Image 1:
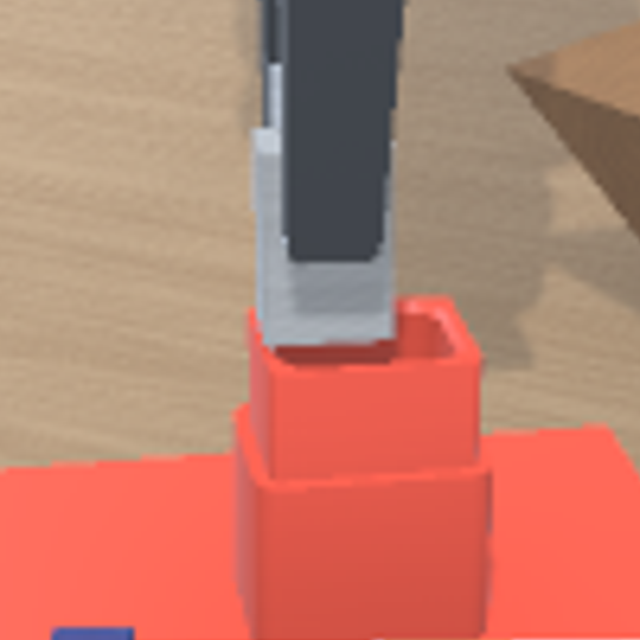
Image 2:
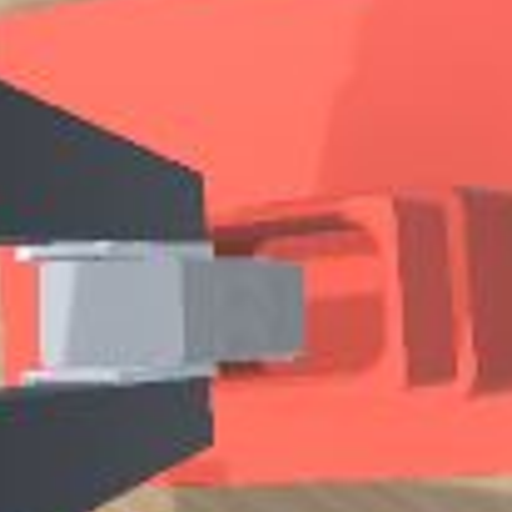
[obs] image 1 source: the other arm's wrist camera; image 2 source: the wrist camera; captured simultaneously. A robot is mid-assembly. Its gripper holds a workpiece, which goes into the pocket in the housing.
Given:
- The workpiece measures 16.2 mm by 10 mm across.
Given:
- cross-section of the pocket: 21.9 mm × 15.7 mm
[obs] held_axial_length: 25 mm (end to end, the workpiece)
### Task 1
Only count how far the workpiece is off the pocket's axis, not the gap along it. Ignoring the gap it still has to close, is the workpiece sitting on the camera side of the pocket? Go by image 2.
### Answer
No
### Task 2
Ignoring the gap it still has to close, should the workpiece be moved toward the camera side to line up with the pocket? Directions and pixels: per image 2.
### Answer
Yes
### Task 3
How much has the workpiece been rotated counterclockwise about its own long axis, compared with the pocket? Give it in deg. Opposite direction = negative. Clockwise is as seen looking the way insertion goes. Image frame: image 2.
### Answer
-3
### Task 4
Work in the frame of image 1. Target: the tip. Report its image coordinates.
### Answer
(325, 327)
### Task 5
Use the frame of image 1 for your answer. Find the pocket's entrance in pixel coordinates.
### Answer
(362, 334)
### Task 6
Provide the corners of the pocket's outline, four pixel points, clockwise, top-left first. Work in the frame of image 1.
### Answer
(266, 314), (434, 303), (462, 354), (286, 366)
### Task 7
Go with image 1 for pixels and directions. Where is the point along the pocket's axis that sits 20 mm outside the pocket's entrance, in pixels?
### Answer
(365, 184)
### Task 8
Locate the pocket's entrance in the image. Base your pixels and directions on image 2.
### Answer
(284, 303)
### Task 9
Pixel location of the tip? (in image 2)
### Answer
(237, 311)
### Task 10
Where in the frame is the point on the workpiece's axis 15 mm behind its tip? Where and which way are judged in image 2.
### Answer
(163, 312)
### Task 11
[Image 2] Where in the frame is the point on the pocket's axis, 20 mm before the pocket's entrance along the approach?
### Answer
(191, 305)
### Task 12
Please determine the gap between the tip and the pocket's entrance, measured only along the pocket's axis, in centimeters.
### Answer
0.15
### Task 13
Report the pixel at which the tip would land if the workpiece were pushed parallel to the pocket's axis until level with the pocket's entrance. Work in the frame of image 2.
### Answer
(244, 311)
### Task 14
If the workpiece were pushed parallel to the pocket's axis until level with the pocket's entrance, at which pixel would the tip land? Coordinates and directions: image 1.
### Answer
(325, 338)
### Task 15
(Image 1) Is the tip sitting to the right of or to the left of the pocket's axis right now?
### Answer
left
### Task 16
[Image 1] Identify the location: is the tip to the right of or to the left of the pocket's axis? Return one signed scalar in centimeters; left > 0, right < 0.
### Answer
+0.47
